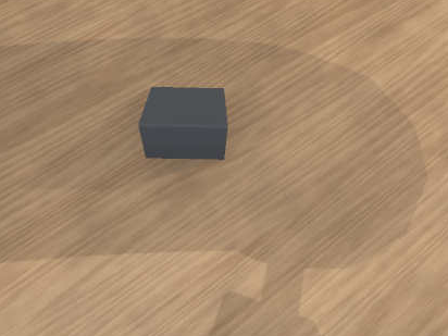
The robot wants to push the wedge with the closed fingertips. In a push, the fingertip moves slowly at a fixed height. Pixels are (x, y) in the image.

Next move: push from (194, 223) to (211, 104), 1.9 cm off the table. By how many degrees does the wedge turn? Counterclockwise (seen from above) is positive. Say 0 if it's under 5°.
30
